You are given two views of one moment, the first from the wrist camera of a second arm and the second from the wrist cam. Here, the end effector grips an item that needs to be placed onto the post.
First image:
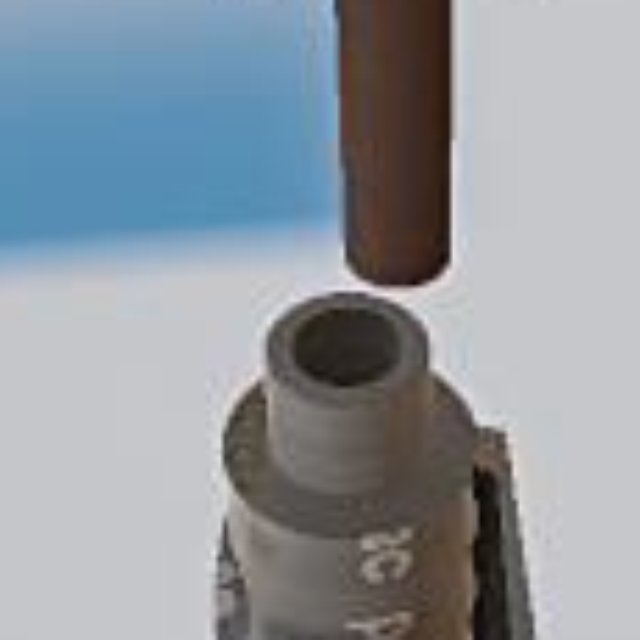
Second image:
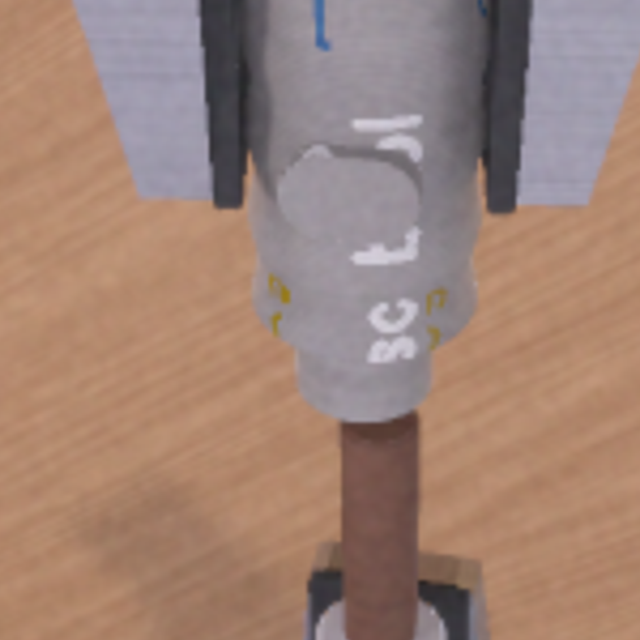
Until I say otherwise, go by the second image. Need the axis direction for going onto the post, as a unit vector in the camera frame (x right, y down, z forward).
[-0.05, 0.74, 0.67]

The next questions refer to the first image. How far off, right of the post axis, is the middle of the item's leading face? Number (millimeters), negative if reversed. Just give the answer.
-3.6

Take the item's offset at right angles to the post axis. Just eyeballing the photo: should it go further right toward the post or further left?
It should go further right.

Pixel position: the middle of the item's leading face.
(346, 346)

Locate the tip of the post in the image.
(398, 259)

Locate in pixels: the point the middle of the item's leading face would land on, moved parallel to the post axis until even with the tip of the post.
(343, 267)

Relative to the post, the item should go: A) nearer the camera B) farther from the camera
B

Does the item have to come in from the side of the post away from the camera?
No

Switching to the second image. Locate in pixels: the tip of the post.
(380, 418)

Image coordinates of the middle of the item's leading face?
(364, 380)

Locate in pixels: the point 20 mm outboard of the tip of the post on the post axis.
(380, 229)

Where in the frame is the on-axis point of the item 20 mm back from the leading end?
(365, 178)

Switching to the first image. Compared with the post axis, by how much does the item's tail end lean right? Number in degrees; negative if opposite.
0

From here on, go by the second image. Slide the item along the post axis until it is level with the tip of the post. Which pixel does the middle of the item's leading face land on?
(365, 444)

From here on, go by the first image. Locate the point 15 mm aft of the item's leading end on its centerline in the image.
(352, 495)

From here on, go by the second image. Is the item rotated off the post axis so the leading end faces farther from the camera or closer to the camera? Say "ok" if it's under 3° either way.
ok
